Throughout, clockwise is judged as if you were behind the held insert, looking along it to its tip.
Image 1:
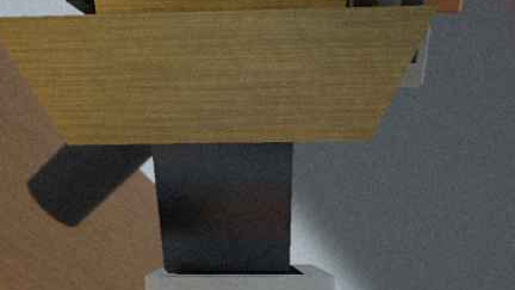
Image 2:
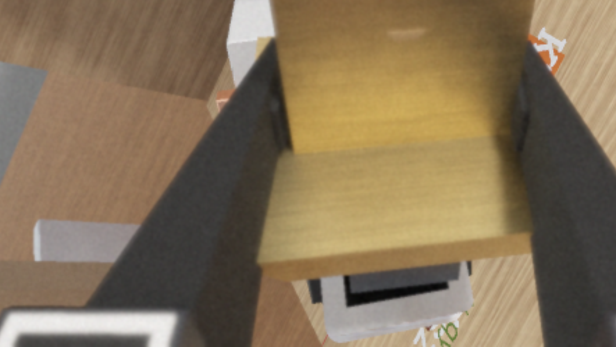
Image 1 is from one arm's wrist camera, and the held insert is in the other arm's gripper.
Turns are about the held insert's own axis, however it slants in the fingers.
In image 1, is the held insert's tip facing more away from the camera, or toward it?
away
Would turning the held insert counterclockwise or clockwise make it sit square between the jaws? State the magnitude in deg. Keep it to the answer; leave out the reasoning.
clockwise, 7°
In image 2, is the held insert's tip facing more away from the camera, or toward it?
away
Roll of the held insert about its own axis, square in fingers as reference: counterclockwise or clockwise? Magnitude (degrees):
counterclockwise, 7°
